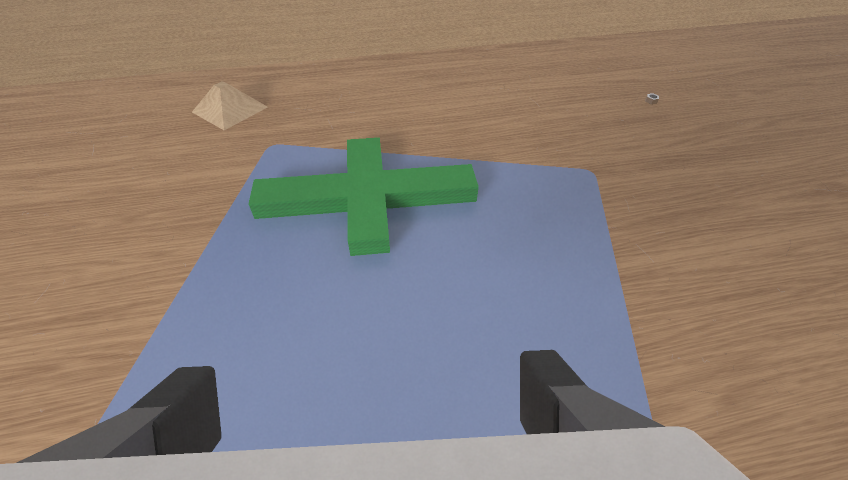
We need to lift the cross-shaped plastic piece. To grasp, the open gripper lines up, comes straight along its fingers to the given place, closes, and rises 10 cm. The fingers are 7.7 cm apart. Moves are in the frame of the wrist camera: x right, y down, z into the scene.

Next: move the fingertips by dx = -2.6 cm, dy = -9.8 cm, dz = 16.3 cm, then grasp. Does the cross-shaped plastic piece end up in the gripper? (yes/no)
no

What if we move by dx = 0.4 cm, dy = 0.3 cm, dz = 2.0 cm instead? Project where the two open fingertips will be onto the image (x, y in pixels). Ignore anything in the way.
(265, 385) and (519, 373)

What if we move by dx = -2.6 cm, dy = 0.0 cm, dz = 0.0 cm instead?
(116, 403) and (419, 387)

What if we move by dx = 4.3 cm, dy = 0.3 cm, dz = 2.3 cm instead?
(396, 384) and (641, 372)

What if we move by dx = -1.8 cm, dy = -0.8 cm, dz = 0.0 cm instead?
(148, 372) and (450, 358)

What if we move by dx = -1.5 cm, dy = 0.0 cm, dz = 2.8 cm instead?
(212, 370) and (454, 358)

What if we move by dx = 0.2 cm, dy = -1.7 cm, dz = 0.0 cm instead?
(228, 337) and (528, 324)

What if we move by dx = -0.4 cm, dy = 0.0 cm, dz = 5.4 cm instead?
(275, 349) and (477, 339)
